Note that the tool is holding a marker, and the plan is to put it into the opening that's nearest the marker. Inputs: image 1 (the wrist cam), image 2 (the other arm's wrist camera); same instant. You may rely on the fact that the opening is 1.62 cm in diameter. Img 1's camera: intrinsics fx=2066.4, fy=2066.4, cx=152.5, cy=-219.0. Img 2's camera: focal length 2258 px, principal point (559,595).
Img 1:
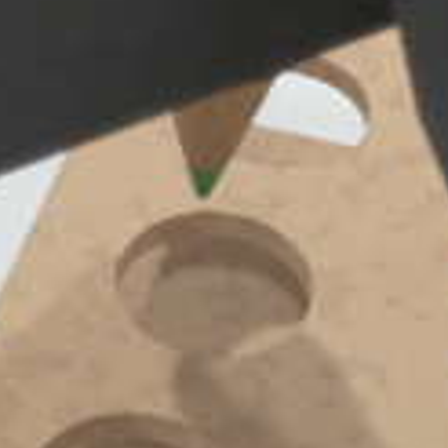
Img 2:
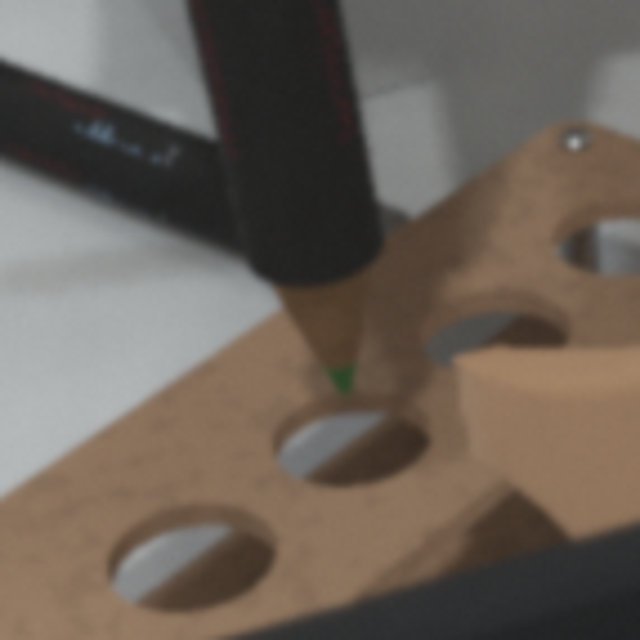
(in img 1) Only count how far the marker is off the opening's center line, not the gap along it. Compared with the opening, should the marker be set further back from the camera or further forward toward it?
Further forward
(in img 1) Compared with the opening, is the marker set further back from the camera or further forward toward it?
Further back
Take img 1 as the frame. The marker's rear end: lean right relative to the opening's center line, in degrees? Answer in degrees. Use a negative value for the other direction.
2.9
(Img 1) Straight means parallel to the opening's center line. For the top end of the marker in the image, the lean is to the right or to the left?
right
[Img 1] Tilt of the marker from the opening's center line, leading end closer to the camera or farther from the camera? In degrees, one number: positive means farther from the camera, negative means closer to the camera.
-1.8
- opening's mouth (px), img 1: (214,281)
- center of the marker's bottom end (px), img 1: (202,192)
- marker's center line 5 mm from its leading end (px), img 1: (208,144)
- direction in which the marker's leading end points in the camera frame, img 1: [-0.08, 0.86, 0.51]
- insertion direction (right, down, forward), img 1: [-0.03, 0.84, 0.53]
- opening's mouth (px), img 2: (352,437)
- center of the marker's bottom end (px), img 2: (345,391)
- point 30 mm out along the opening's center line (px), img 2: (316,176)
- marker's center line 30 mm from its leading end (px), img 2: (287,118)
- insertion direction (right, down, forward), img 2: [0.05, 0.76, 0.65]
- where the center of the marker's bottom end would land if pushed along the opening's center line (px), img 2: (354,453)
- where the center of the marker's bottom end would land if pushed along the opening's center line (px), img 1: (198,260)
